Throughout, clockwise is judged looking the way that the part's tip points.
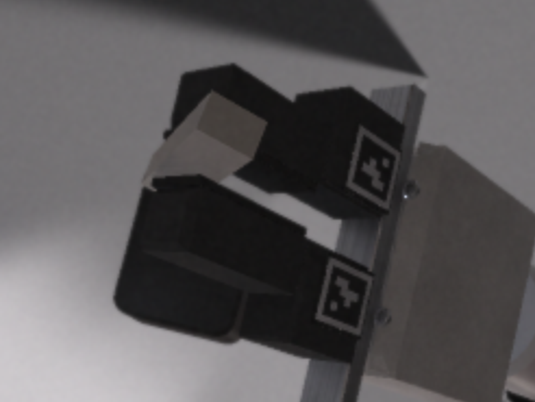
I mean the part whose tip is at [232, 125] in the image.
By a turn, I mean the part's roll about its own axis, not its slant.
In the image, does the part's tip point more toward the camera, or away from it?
toward

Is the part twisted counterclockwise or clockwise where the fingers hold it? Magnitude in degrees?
counterclockwise, 7 deg
